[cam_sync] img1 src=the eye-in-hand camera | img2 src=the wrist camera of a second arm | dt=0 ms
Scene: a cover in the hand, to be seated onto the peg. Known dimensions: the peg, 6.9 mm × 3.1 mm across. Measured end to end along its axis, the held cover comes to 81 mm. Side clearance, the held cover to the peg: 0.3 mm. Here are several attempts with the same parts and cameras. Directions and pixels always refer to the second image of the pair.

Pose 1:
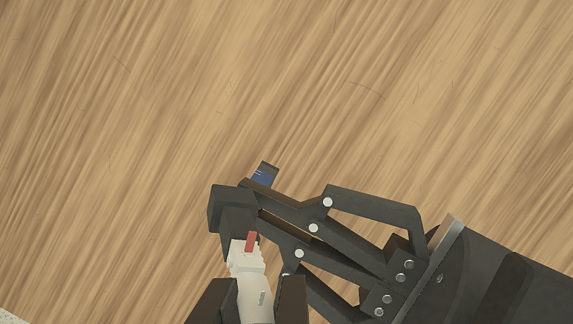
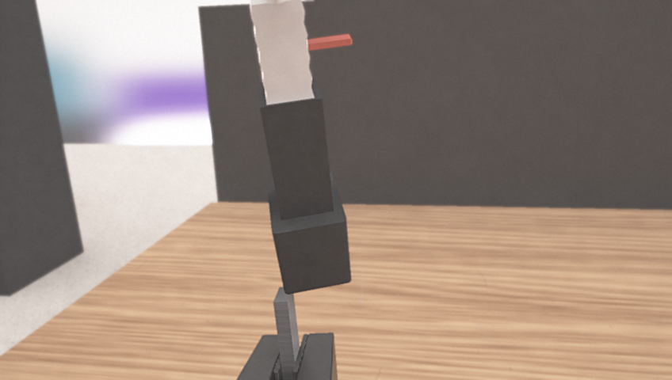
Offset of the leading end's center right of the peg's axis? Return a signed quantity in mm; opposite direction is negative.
7

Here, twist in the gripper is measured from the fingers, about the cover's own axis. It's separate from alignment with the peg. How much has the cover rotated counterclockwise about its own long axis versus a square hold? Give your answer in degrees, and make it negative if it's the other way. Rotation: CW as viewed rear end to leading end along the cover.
-20

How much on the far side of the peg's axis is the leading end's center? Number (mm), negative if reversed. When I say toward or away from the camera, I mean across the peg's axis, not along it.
7

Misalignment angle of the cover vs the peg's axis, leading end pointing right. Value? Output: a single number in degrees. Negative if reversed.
3

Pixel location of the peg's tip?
(283, 293)

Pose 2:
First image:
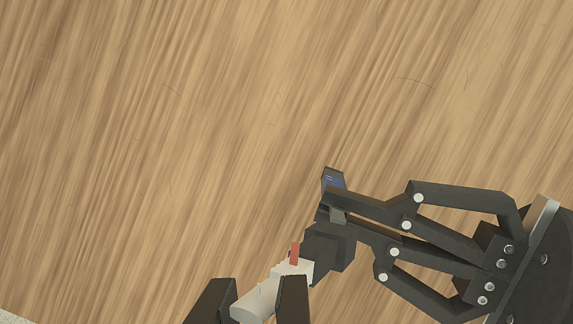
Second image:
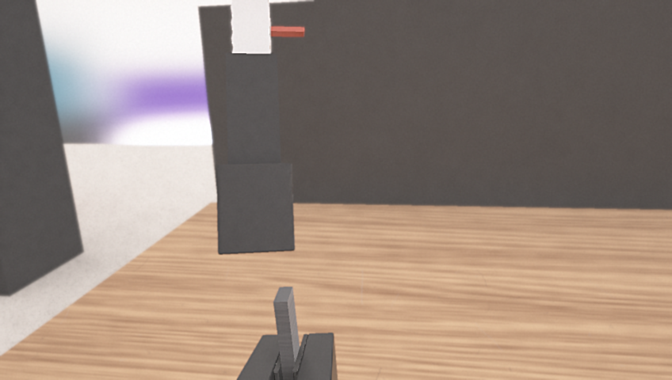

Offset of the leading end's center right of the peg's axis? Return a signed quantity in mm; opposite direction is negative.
-4

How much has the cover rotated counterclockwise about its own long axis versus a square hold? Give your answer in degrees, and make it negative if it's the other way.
-12

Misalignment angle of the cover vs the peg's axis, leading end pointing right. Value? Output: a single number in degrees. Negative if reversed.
-5

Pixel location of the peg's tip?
(283, 293)

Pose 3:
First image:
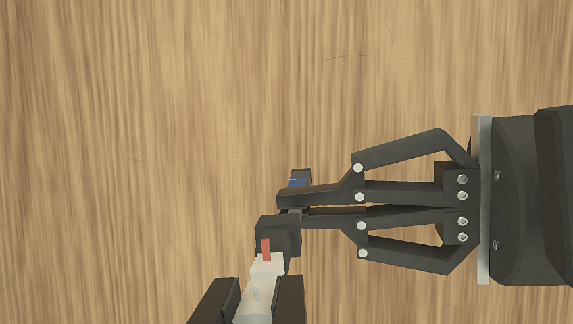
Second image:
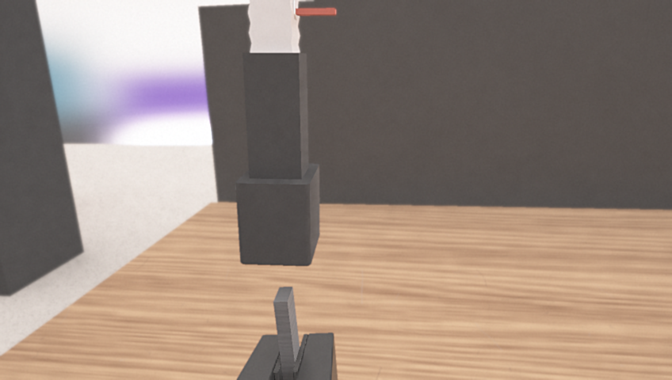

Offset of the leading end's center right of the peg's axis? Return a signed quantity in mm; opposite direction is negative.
1

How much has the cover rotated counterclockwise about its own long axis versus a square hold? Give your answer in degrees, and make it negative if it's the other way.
0

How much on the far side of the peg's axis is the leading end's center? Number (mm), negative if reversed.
5

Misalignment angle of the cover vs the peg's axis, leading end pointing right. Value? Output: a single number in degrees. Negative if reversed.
-4

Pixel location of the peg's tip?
(283, 293)
